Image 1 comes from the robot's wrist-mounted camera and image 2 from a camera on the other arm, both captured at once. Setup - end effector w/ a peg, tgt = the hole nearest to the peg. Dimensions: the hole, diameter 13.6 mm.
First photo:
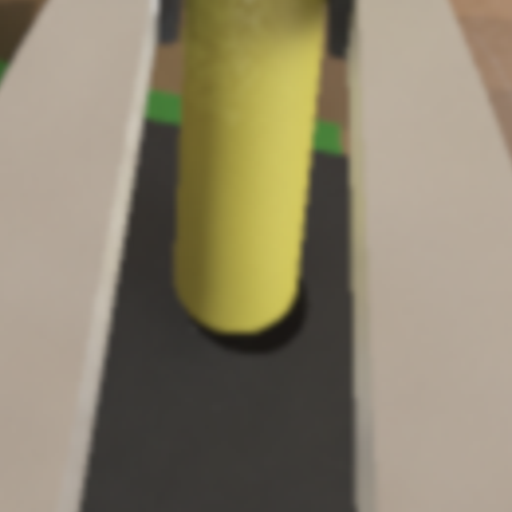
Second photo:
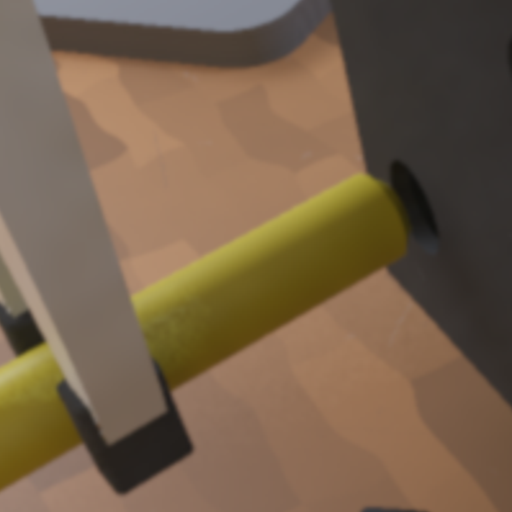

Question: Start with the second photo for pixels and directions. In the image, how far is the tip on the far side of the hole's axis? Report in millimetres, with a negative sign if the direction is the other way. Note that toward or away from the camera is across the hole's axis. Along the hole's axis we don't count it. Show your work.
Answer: The second photo: tip at (391, 209), hole at (413, 207)
The first photo: tip at (234, 289), hole at (245, 294)
Let g be the gap along the axis, d the offset away from the second photo's camera, and s the offset downward in the second photo
s ≈ -1.0 mm
In the second photo it looks 2.8 mm out along the axis: 0.95 g + 0.31 d = 2.8
In the first photo it looks -1.2 mm across the axis (right is positive): 0.65 d - 0.76 s = -1.2
Solving: g = 3.9 mm, d = -3.0 mm
=> -3.0
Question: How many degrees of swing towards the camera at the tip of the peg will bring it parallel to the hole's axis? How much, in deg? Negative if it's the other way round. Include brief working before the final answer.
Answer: If it were straight, the peg would be seen about 73° from end-on
It's seen about 67° from end-on
Its back end leans 73 - 67 = 6° closer to the camera, so its tip points farther from the camera
=> 6
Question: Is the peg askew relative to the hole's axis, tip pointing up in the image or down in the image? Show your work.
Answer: Tip at (391, 209)
50 mm back along its center line: (45, 404)
If it were straight, that would be at (24, 369)
The difference has a component of 39.8 px down in the image
At about 8.58 px/mm, that's 39.8 / 8.58 = 4.6 mm
Its back end leans asin(4.6 / 50) = 5° that way, so its tip points up in the image
=> up
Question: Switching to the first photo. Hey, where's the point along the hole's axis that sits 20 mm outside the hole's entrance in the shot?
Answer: (284, 166)
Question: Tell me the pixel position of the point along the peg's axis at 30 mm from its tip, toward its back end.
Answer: (250, 72)
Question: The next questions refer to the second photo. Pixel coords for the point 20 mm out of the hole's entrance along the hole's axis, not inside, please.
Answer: (279, 266)
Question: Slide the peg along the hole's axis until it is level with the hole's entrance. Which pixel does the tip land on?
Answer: (417, 198)
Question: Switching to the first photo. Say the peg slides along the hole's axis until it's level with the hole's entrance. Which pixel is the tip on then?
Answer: (227, 313)
